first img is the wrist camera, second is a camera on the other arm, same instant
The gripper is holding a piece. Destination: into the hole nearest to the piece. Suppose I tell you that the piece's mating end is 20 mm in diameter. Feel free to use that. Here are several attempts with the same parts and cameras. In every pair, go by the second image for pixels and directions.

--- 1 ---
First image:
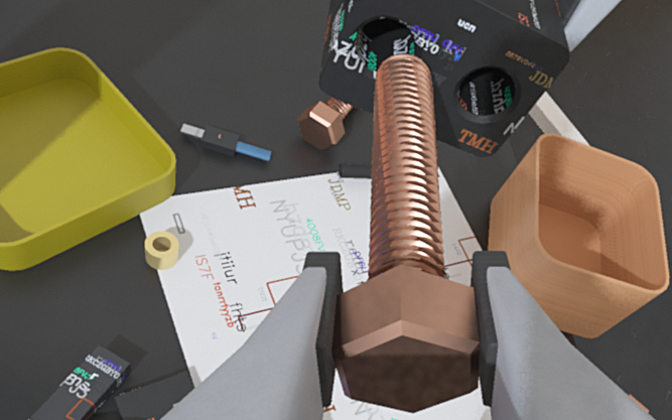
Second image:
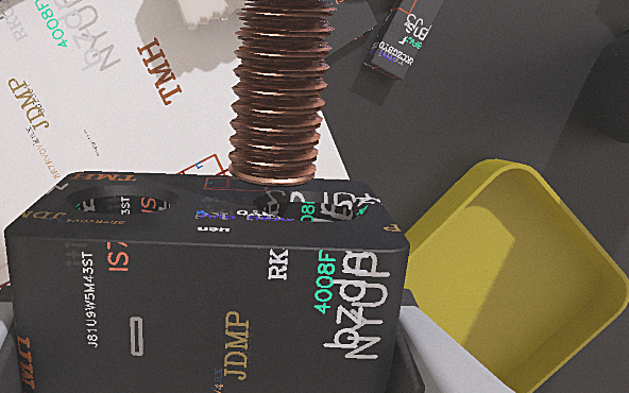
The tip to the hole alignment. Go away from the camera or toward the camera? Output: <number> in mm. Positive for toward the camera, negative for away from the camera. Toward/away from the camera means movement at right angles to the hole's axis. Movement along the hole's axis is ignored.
3.2
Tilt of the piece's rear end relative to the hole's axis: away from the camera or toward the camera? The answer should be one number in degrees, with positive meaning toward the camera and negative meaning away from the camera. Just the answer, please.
5
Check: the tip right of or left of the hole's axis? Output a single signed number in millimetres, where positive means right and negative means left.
-9.1
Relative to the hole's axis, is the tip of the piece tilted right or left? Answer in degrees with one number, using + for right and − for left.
-2
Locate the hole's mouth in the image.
(310, 205)

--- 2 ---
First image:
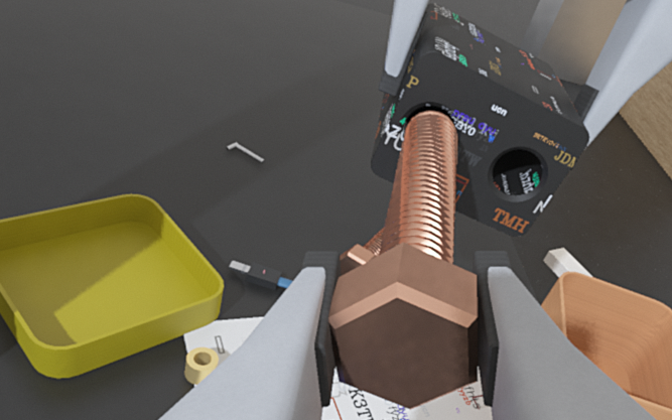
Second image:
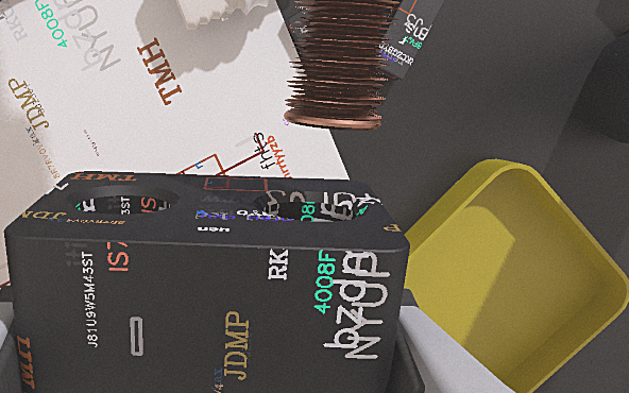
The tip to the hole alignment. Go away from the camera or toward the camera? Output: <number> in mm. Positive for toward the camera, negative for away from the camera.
-5.2
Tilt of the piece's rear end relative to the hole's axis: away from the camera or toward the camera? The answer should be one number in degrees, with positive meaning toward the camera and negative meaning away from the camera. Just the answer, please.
-2
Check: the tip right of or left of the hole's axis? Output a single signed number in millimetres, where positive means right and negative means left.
2.7
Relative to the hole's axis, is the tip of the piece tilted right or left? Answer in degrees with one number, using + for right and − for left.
-2
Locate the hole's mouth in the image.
(310, 205)

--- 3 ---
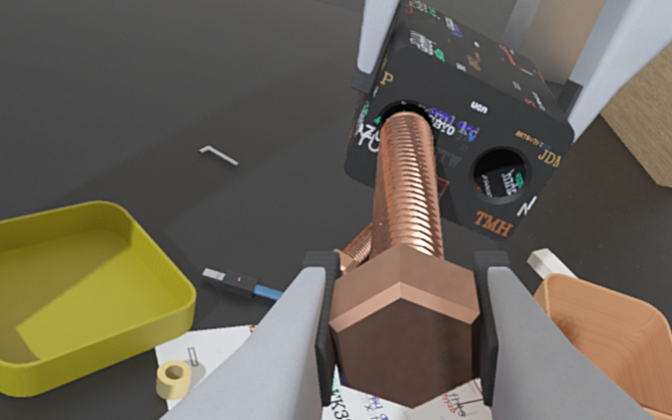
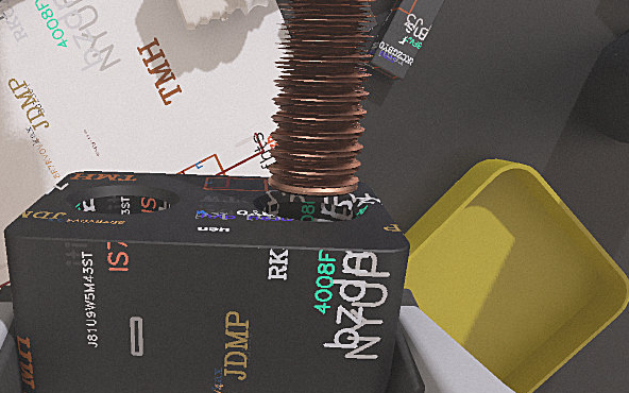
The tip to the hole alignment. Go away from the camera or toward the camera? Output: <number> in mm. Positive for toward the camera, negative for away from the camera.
0.0
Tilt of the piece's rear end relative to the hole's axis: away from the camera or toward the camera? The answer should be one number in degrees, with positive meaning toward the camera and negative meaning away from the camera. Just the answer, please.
0
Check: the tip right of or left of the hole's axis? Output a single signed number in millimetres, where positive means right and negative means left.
0.0
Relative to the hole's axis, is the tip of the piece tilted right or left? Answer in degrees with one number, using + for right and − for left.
0
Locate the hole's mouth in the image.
(310, 205)

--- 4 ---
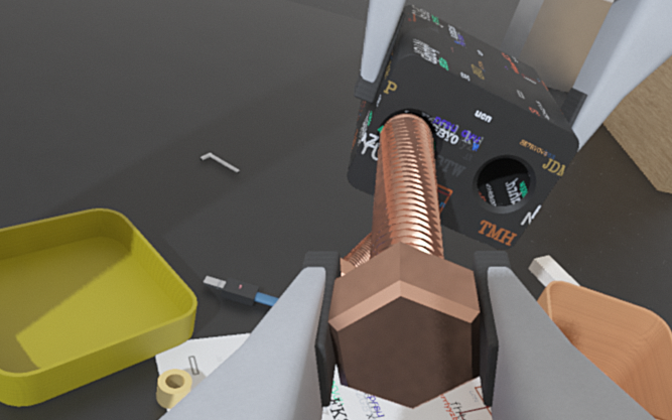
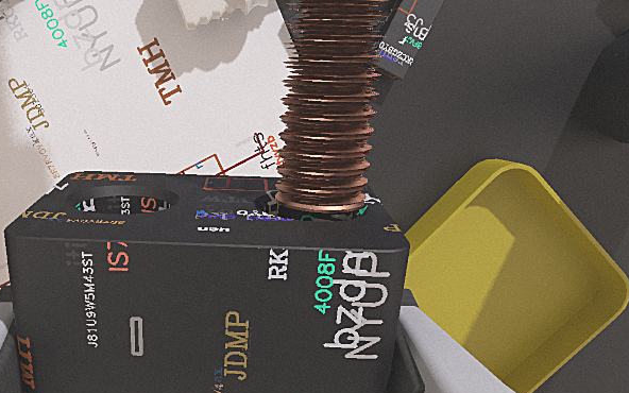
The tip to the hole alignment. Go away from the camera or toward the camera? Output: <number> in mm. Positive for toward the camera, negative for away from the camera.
-0.4
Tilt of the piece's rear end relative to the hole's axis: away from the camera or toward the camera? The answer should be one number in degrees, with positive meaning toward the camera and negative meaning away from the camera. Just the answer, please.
0
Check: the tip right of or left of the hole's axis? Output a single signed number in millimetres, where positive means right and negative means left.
1.8
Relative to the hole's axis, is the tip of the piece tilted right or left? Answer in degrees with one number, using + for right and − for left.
0
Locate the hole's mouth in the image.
(310, 205)
